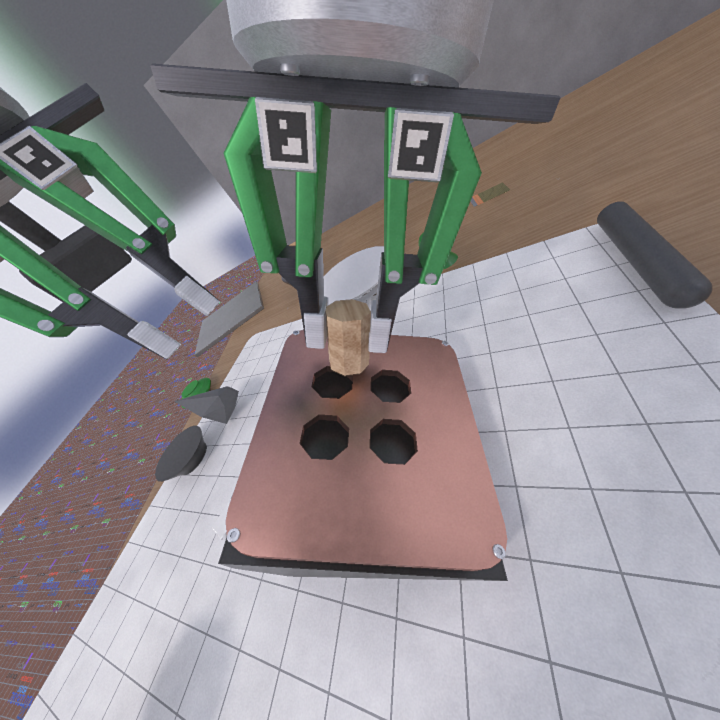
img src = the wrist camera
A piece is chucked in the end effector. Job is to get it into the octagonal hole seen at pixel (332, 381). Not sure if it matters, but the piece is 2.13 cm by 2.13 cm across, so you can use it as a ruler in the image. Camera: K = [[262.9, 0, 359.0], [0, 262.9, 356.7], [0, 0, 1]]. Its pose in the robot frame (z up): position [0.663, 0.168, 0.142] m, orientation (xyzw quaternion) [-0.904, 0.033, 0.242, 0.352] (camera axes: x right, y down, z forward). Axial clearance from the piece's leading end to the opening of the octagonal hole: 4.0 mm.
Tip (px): [348, 361]
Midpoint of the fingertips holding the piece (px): [347, 339]
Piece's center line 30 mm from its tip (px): [347, 315]
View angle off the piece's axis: 50°
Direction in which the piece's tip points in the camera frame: [-0.01, 0.78, 0.63]
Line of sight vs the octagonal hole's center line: 38°
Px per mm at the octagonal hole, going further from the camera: 1.5
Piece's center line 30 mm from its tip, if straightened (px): [350, 320]
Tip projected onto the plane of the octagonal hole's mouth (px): [348, 366]

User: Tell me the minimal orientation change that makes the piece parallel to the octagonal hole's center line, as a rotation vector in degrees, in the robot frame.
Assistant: [7, 4, -4]

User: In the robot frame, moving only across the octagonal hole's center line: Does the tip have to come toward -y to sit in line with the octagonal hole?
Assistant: Yes

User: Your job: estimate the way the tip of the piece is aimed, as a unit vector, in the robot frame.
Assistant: [-0.44, -0.18, -0.88]

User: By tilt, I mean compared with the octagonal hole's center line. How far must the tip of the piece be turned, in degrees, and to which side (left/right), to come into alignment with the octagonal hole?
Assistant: 2 degrees, left

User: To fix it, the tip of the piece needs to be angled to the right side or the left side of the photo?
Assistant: It needs to be angled to the left side.

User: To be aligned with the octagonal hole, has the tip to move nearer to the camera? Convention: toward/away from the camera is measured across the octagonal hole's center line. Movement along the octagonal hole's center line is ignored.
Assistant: Yes

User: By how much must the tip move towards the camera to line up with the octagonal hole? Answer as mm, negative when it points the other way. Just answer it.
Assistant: 11

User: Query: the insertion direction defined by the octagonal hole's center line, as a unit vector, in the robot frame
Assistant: [-0.51, -0.04, -0.86]

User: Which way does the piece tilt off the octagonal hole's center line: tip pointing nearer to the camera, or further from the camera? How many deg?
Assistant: Nearer, 8°
